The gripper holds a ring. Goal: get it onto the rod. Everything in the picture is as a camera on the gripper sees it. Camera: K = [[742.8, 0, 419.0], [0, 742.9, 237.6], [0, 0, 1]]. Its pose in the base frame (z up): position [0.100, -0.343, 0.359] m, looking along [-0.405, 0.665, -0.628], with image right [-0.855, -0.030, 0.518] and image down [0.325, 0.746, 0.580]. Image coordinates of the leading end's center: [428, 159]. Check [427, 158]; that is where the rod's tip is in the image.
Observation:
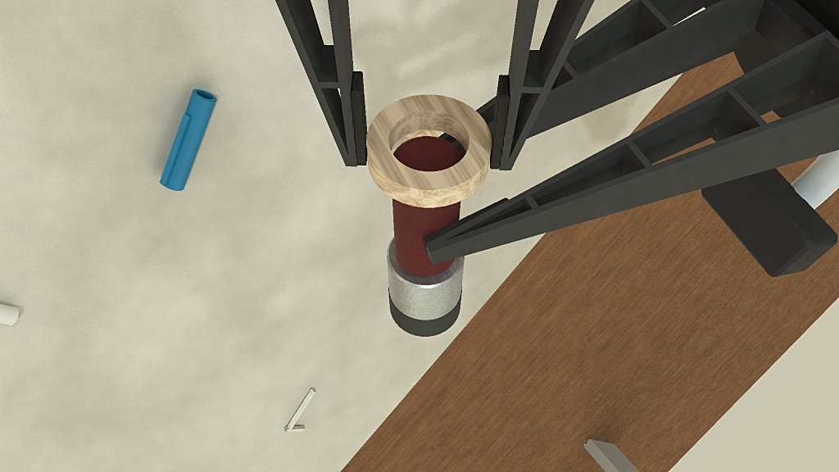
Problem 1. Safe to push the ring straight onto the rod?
Yes. It's lined up and straight, so slide it straight on.
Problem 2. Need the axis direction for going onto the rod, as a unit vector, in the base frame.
[-0.16, 0.97, -0.21]
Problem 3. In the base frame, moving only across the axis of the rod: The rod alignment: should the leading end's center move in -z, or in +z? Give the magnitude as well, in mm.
-z, 0.4 mm
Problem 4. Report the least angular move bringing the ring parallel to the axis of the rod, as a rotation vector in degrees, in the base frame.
[0, 0, 0]
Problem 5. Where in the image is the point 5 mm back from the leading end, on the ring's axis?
[428, 145]
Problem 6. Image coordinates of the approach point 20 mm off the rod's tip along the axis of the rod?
[428, 98]
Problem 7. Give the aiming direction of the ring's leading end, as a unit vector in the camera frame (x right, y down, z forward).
[-0.01, 0.55, 0.83]
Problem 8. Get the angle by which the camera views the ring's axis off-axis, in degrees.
39°
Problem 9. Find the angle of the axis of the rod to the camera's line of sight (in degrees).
40°
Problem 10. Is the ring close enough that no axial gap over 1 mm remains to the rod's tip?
Yes
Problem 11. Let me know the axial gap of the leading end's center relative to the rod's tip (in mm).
0.2 mm
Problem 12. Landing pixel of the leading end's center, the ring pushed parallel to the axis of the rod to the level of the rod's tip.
[428, 159]
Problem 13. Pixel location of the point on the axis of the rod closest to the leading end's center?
[427, 158]
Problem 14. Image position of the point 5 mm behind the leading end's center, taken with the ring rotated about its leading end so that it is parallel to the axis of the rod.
[428, 145]
